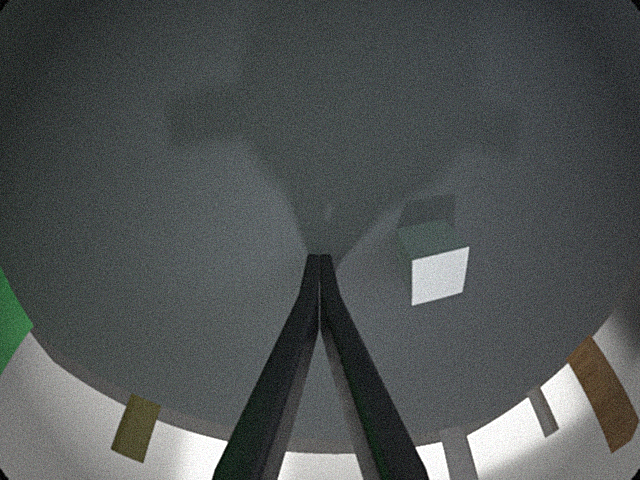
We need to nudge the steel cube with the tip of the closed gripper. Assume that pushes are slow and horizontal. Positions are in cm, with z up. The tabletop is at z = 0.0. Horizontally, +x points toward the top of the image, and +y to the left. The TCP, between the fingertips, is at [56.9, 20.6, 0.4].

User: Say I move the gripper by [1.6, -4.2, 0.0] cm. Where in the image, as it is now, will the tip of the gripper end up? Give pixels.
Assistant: [424, 240]

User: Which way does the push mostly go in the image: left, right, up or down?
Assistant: right

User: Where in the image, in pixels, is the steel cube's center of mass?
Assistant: [429, 260]

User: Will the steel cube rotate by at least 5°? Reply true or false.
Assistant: true
